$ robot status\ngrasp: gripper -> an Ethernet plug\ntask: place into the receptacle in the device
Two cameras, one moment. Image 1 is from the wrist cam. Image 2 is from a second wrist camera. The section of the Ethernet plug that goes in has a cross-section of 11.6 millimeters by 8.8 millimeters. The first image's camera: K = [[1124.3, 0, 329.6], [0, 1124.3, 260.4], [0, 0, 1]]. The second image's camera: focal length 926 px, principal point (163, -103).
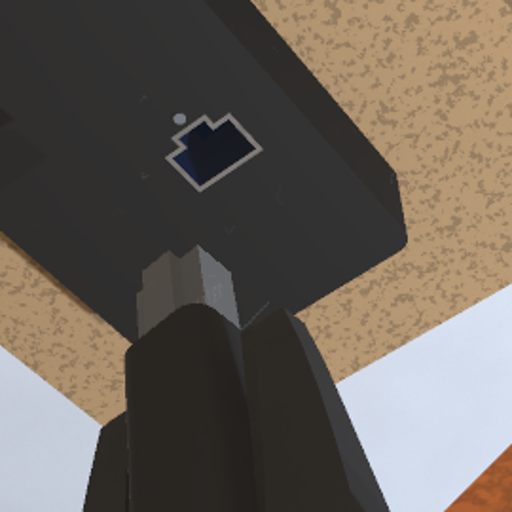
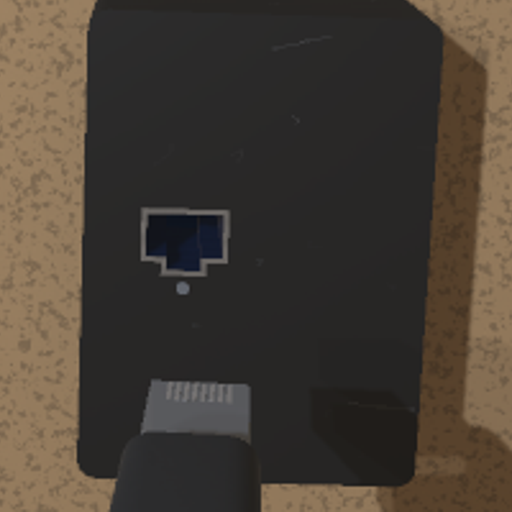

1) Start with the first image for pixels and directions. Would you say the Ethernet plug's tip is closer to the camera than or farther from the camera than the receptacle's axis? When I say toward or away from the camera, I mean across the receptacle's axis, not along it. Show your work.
The first image: leading end at (183, 282), receptacle at (214, 153)
The second image: leading end at (200, 408), receptacle at (184, 235)
Let g be the gap along the axis, d the offset away from the first image's camera, and s the offset to the right in the first image
s ≈ -3.1 mm
In the first image it looks 18.0 mm out along the axis: 0.53 g + 0.85 d + 0.01 s = 18.0
In the second image it looks 19.3 mm out along the axis: 0.44 g - 0.59 d - 0.68 s = 19.3
Solving: g = 36.8 mm, d = -1.7 mm
Final answer: closer
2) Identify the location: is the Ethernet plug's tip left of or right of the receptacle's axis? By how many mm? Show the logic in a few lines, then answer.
Leading end at (183, 282), receptacle at (214, 153)
Gap along the axis ≈ 36.9 mm
Pushed straight in, it lands at (195, 143)
Its miss has a component of 18.9 px left
Scale that way ≈ 6.1 px/mm
Offset = 18.9 / 6.1 = 3.1 mm
Final answer: left, 3.1 mm
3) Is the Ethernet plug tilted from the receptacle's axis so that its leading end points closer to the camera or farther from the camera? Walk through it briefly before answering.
Leading end at (183, 282)
30 mm back along its center line: (200, 435)
If it were straight, that would be at (169, 440)
The difference has a component of 5.5 px closer to the camera
At about 6.0 px/mm, that's 5.5 / 6.0 = 0.9 mm
Its tail end leans asin(0.9 / 30) = 2° that way, so its leading end points farther from the camera
Final answer: farther
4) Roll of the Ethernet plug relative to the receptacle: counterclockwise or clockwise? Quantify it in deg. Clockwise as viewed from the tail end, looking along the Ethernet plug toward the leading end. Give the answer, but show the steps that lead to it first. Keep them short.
Across its leading end, its midline runs from (153, 306) to (214, 257)
Matched to the receptacle, that would run from (151, 305) to (215, 258)
So it's rolled about 3° counterclockwise
Final answer: counterclockwise, 3 degrees
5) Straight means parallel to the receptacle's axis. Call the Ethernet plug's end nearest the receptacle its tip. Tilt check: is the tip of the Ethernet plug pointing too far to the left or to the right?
left
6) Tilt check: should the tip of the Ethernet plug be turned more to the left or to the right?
right
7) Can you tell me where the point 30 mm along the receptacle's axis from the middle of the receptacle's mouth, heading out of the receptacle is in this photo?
(207, 263)
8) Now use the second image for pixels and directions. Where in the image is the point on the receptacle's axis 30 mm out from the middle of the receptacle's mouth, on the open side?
(190, 347)
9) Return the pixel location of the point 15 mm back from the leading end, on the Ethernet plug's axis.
(191, 494)
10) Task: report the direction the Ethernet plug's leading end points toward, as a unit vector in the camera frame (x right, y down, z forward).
[0.10, -0.04, 0.99]
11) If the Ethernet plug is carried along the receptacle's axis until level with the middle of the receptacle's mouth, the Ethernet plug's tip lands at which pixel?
(191, 256)
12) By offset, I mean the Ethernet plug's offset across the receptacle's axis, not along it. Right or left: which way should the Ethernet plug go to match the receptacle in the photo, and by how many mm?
Left, 0.8 mm
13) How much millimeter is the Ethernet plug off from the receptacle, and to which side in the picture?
0.8 mm to the right
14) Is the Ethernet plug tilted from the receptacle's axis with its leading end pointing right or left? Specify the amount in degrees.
right, 6 degrees
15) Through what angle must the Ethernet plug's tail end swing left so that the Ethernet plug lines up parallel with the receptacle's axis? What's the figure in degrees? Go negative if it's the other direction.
-6
